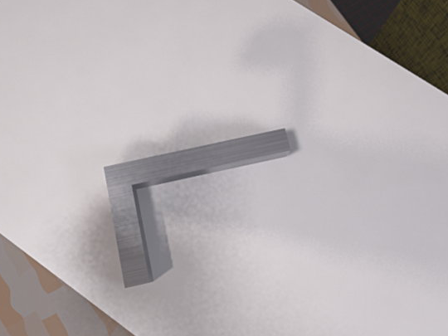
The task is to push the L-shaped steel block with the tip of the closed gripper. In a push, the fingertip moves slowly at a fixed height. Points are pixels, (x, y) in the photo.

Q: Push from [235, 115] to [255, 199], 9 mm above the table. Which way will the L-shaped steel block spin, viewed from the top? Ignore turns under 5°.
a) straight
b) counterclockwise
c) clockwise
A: c
